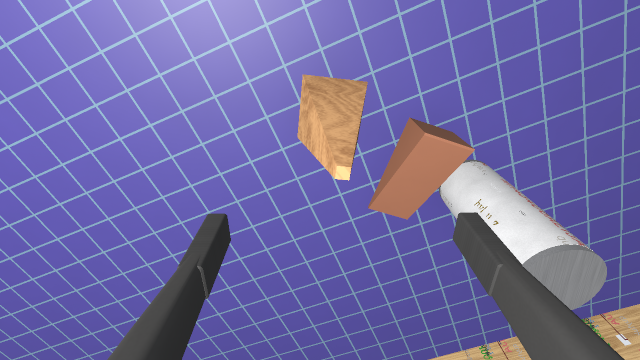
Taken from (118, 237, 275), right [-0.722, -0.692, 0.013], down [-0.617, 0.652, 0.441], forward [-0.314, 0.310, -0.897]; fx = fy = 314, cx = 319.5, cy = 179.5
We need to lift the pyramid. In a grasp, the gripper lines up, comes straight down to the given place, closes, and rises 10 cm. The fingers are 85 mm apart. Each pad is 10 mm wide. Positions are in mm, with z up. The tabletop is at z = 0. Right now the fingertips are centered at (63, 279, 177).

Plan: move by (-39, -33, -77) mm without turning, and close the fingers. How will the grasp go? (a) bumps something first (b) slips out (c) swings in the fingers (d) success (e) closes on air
a
